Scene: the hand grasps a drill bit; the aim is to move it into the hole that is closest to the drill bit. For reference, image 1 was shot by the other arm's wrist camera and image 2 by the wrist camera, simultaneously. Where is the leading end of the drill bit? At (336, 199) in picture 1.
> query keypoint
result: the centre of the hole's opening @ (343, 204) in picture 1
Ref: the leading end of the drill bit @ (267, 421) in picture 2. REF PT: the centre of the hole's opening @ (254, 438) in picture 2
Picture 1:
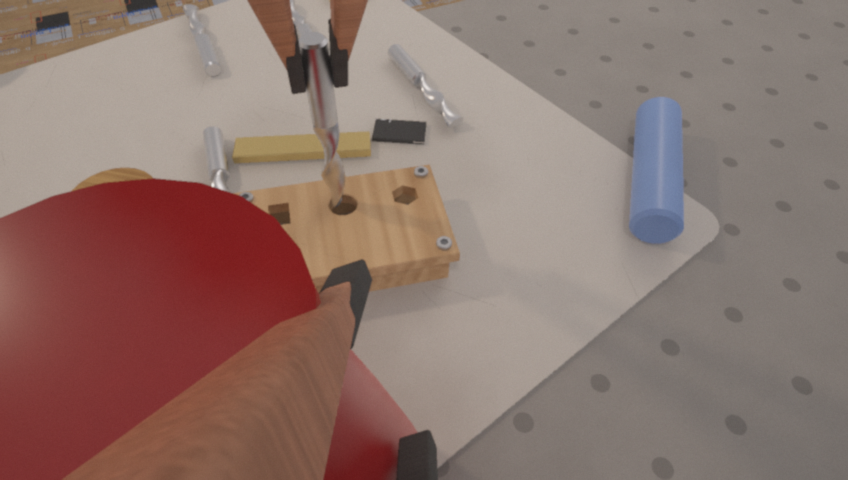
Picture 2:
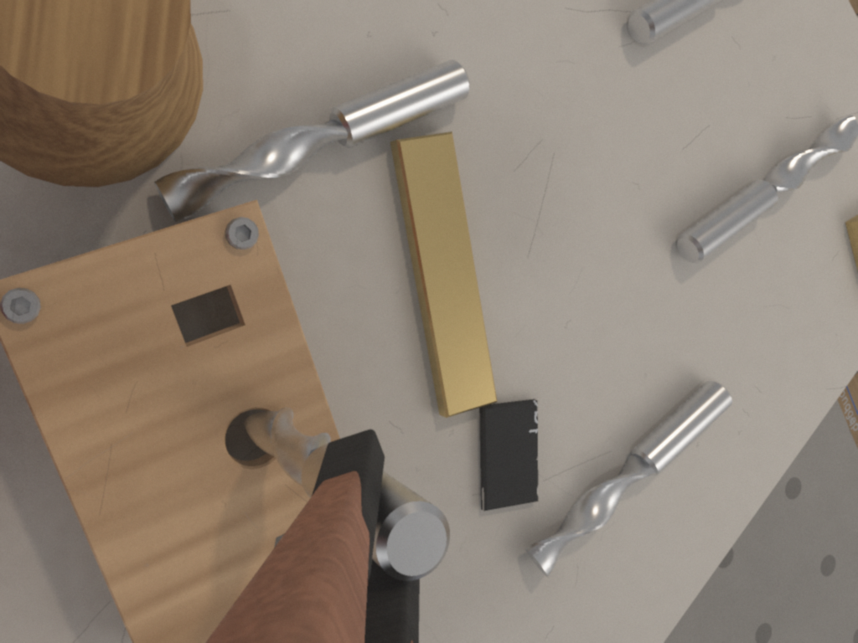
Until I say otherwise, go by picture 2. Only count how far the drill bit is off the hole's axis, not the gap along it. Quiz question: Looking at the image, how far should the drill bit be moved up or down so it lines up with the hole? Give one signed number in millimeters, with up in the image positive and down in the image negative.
-3 mm

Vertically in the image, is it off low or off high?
High

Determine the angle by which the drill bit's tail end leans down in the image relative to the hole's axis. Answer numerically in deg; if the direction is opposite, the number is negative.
0
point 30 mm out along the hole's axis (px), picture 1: (335, 152)
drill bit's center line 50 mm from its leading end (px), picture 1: (322, 105)
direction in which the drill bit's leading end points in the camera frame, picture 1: [-0.02, 0.63, 0.78]
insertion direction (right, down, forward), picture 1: [-0.02, 0.63, 0.78]
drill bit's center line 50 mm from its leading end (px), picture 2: (344, 484)
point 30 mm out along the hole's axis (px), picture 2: (292, 474)
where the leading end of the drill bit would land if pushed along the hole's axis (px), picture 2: (267, 421)
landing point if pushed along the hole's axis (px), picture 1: (336, 199)

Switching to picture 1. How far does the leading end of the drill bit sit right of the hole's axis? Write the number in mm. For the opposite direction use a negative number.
-2

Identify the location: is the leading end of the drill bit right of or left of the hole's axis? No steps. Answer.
left
